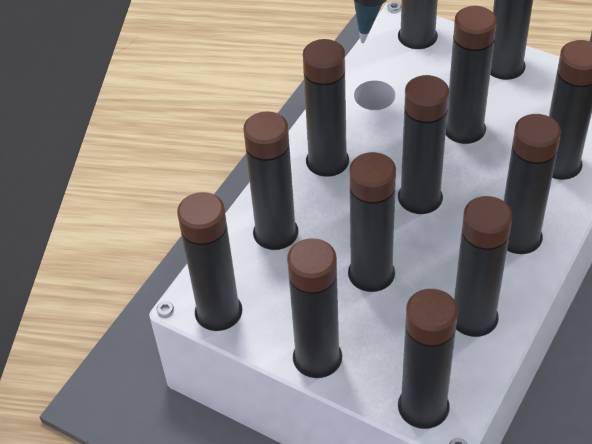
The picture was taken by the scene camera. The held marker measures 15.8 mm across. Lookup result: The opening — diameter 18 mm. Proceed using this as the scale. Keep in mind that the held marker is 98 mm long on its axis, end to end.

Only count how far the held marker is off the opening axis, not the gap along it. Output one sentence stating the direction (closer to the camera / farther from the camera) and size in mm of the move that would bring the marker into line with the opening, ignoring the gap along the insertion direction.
Move it 1.8 mm closer to the camera.
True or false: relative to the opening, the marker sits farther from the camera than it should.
True
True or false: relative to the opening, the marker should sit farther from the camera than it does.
False
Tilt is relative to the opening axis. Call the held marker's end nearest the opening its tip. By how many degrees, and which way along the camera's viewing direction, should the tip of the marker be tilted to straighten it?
8° toward the camera
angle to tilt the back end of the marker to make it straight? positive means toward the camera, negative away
-8°
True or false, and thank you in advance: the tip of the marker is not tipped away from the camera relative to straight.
False
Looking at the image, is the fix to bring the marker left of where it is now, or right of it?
The fix is to bring it right.
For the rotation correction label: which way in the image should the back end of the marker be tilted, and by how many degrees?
Left, 5°
